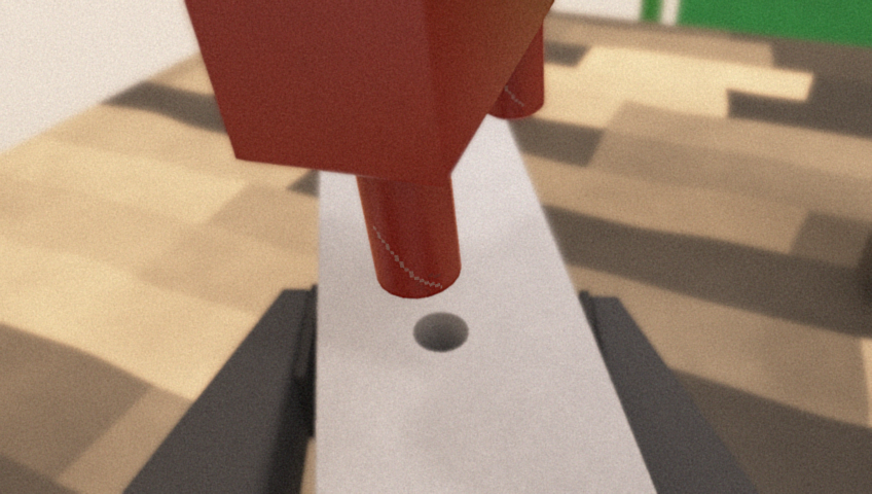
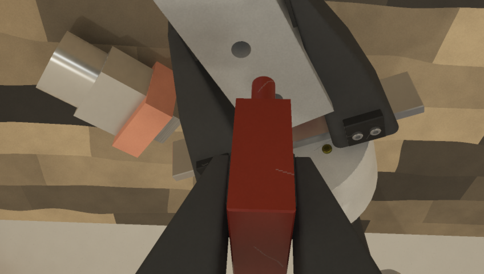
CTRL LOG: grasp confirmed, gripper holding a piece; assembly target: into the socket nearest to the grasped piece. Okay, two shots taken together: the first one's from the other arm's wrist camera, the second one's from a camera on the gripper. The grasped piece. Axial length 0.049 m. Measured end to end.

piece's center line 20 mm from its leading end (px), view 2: (261, 166)
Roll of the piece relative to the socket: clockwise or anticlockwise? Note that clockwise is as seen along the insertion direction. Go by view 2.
clockwise
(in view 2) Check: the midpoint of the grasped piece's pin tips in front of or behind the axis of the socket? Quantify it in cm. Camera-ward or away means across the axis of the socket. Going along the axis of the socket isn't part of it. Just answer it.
in front, 0.59 cm
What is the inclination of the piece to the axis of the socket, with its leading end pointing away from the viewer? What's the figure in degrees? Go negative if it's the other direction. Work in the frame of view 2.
-2
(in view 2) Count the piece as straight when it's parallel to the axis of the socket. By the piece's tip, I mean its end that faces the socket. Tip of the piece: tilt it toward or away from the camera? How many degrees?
Away, 2°
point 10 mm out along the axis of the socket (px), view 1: (456, 358)
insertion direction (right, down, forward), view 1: [0.02, 0.78, 0.62]
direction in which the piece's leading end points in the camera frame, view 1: [0.10, 0.77, 0.62]
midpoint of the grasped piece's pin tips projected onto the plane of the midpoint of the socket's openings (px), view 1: (469, 380)
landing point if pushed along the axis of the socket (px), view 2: (257, 63)
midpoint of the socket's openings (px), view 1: (456, 419)
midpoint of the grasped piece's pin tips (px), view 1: (473, 179)
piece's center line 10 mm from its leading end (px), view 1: (464, 82)
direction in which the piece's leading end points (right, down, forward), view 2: [0.05, -0.74, 0.67]
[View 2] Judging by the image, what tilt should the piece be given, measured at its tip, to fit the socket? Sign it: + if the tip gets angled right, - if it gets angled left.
-5°
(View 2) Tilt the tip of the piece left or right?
Left
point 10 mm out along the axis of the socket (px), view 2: (260, 93)
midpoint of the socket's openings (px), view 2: (258, 76)
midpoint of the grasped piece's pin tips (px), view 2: (262, 116)
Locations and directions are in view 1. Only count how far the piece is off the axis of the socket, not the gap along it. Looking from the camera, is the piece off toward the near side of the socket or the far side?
Far side
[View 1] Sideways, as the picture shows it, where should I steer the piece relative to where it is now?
Further left
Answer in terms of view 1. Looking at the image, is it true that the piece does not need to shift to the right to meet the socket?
Yes
